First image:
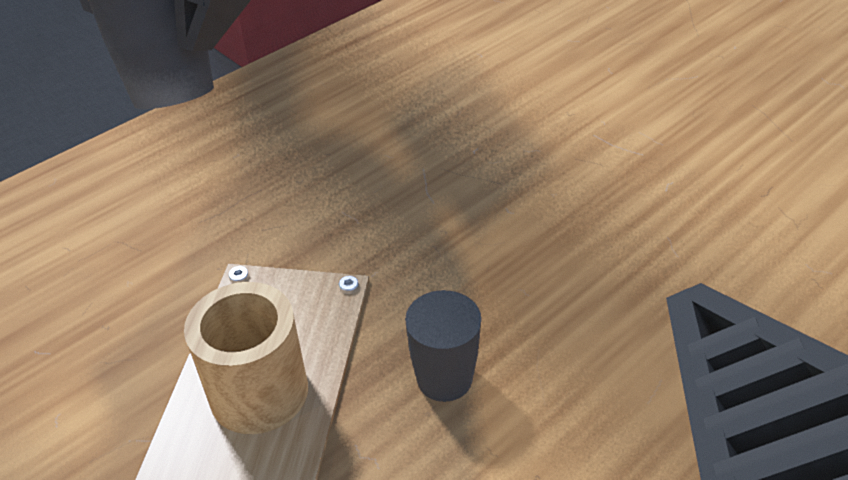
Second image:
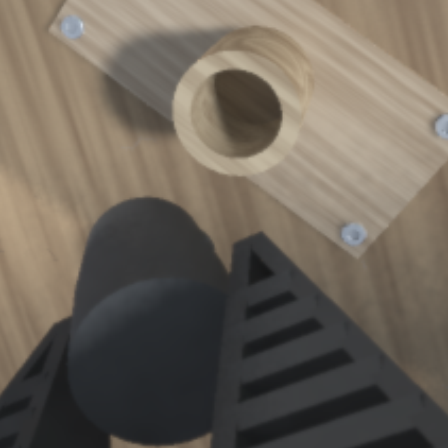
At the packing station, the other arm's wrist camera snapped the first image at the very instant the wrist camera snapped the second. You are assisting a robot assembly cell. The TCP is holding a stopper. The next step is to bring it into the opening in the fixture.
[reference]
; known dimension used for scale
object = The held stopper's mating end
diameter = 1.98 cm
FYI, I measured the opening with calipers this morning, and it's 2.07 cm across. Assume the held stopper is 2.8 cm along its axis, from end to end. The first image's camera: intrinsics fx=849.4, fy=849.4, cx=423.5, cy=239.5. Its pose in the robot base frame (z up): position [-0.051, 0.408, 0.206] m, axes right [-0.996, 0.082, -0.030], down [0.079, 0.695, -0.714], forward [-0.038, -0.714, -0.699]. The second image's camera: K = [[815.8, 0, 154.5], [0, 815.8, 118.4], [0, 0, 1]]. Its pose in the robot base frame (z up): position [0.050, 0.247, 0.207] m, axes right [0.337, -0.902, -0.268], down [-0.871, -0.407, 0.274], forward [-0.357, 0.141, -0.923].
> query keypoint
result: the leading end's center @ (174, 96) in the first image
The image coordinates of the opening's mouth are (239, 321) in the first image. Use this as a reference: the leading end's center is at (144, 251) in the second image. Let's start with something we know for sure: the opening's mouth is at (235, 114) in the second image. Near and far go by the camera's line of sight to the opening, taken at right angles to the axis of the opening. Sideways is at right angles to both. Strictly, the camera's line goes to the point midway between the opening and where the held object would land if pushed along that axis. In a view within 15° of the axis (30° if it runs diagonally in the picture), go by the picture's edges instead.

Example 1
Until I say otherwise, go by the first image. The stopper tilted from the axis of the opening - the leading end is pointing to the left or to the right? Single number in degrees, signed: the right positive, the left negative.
+1.3
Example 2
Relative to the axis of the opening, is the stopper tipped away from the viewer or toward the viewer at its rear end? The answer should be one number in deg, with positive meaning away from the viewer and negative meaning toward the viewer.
+20.8
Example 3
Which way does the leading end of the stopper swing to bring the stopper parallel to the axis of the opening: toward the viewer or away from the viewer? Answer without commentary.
Away
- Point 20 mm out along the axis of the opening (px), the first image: (224, 269)
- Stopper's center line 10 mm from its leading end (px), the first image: (159, 48)
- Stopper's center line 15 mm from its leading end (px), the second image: (154, 306)
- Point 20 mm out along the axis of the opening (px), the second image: (217, 141)
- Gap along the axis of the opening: 72.3 mm
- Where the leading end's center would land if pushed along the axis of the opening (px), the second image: (235, 113)
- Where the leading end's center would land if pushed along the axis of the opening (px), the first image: (238, 321)
